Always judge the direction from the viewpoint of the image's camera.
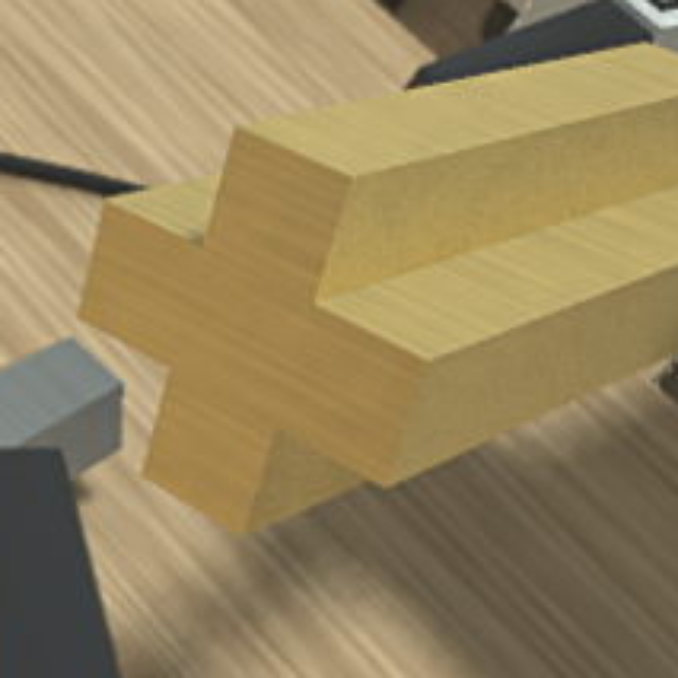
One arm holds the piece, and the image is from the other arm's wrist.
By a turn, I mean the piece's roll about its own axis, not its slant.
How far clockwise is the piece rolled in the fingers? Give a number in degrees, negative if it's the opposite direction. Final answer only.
-19
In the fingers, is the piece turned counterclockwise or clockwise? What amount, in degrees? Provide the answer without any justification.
19° counterclockwise
